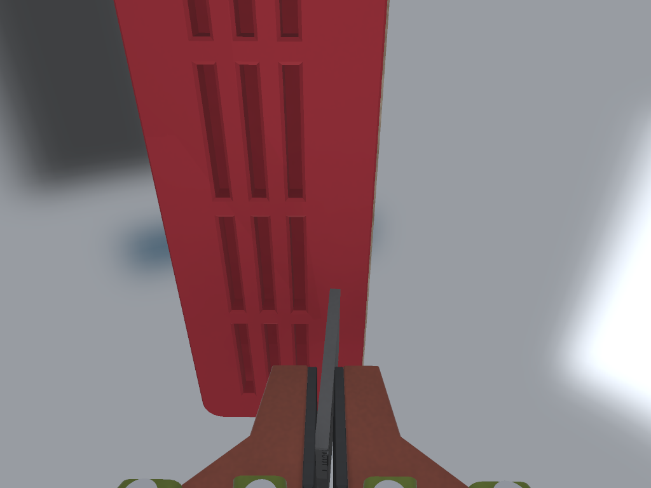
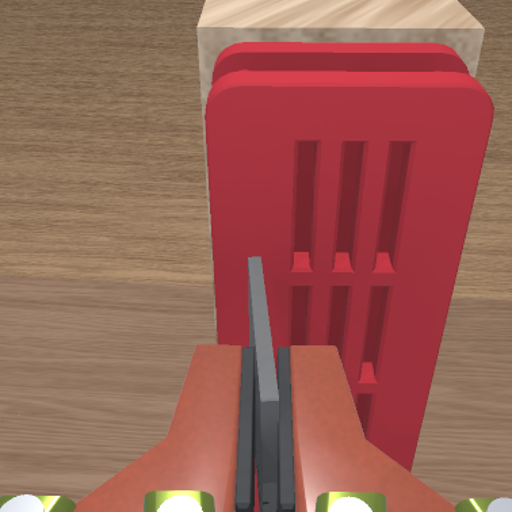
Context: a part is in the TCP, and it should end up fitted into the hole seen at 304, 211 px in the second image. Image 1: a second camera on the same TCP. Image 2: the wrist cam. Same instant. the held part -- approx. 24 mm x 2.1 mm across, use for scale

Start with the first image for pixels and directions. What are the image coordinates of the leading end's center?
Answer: [334, 325]

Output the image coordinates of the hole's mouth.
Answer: [301, 362]

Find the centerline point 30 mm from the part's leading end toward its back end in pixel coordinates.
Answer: [322, 468]

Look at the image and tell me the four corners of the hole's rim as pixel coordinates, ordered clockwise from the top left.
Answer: [293, 325], [306, 325], [307, 395], [297, 395]

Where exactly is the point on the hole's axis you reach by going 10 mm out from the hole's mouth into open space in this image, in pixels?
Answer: [299, 395]

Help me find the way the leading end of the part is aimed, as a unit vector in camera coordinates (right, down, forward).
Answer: [0.08, -0.67, 0.74]

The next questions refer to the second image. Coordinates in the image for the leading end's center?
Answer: [255, 317]

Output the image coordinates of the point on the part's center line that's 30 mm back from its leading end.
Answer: [268, 463]

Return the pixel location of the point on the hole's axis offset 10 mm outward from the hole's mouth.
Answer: [308, 250]

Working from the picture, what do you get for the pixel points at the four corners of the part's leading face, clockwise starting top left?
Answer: [247, 256], [260, 256], [261, 373], [249, 373]

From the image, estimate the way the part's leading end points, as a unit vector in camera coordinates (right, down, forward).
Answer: [-0.07, -0.39, 0.92]

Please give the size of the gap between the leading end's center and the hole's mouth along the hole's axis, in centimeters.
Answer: 0.59 cm

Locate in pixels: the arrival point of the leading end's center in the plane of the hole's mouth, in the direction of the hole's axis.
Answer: [255, 293]

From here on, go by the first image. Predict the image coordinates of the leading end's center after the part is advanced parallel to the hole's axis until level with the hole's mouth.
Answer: [334, 307]

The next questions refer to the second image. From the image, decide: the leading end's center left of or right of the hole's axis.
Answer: Left

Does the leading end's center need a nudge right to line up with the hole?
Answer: Yes

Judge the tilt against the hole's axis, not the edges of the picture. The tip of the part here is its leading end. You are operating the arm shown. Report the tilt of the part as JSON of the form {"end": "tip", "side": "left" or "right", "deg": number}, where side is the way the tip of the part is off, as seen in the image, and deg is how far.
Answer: {"end": "tip", "side": "left", "deg": 5}

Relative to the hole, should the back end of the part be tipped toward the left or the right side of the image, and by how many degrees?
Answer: Toward the left side, 5 degrees

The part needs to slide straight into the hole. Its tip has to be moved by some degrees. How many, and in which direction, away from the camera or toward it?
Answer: 9 degrees, toward the camera.

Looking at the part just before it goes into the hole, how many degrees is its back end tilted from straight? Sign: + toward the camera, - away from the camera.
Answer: +9°

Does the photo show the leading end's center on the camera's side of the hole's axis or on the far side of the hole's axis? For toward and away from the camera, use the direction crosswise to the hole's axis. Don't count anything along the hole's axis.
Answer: Far side

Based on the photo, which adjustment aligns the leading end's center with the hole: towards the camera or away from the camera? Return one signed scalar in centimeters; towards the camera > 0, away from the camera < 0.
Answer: 1.78

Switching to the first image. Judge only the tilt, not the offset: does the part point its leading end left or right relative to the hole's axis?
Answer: Right

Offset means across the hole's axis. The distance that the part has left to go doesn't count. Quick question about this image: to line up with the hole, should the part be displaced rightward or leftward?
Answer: It should be displaced leftward.

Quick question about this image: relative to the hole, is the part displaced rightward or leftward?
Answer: It's displaced rightward.
